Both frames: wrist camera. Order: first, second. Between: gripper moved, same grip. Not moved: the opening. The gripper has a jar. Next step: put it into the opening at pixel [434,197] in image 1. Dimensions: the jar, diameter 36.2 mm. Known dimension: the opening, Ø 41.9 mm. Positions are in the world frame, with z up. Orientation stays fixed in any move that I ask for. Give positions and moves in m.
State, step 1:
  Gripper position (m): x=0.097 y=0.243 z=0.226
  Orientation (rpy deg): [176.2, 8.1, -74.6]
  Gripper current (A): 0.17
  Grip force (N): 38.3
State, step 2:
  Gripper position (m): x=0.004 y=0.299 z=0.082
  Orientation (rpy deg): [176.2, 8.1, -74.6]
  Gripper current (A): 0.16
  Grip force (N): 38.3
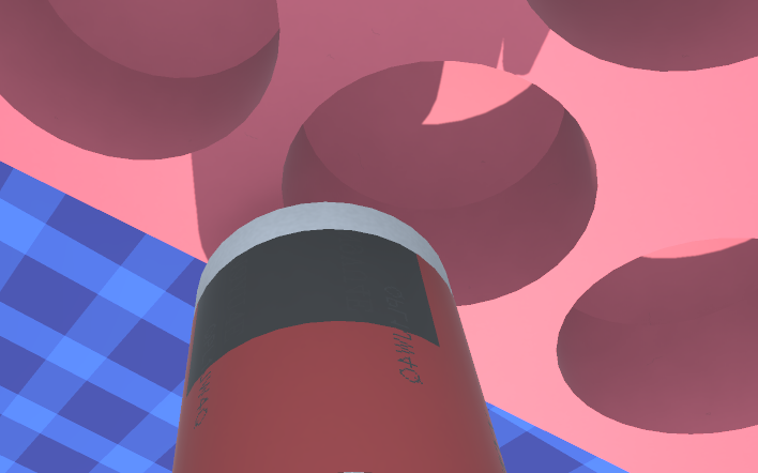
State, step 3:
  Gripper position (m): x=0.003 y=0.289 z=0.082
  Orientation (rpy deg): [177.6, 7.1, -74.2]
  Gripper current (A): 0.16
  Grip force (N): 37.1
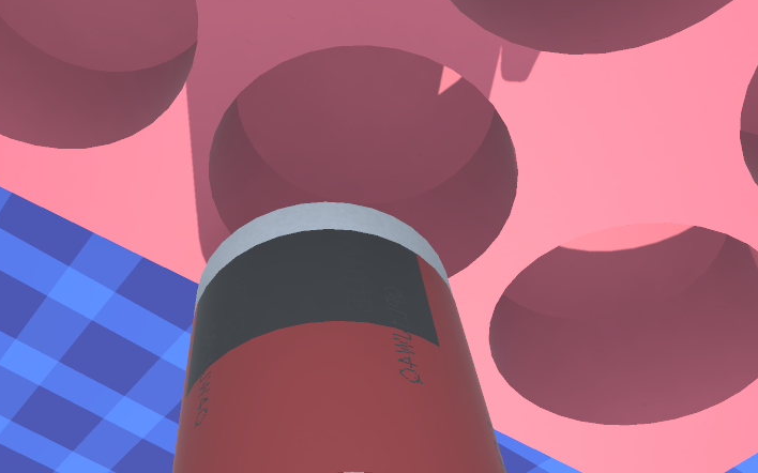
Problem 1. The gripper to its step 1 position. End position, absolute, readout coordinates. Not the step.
x=0.097 y=0.243 z=0.226

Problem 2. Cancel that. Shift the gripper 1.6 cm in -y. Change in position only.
x=0.000 y=-0.016 z=0.000
